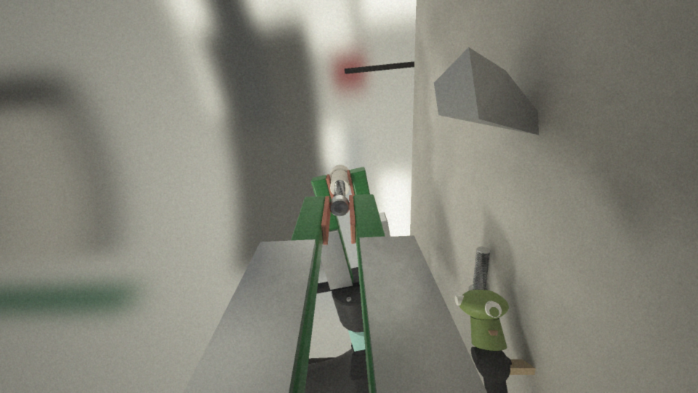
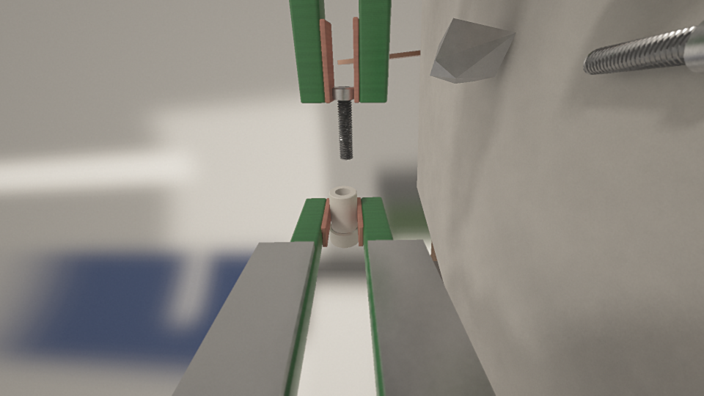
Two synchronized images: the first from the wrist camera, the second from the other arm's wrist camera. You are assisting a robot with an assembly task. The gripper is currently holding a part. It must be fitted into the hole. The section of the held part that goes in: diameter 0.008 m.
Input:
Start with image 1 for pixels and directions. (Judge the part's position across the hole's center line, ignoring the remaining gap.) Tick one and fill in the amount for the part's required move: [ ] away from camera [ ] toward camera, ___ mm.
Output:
Away from camera, 10.7 mm
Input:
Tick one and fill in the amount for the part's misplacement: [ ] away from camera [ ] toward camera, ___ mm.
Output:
Toward camera, 10.7 mm
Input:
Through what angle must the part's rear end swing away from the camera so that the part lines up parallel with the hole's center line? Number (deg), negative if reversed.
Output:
0
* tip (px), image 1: [339, 184]
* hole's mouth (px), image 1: [339, 188]
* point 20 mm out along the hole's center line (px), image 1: [339, 198]
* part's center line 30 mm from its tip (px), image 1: [339, 202]
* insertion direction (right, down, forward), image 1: [-0.03, -0.43, 0.90]
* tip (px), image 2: [346, 158]
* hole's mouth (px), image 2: [342, 191]
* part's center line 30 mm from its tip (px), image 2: [344, 103]
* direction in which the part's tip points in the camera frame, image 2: [0.02, 0.88, 0.48]
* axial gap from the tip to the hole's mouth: 0.0166 m
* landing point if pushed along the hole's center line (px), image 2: [347, 184]
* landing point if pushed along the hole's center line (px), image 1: [340, 176]
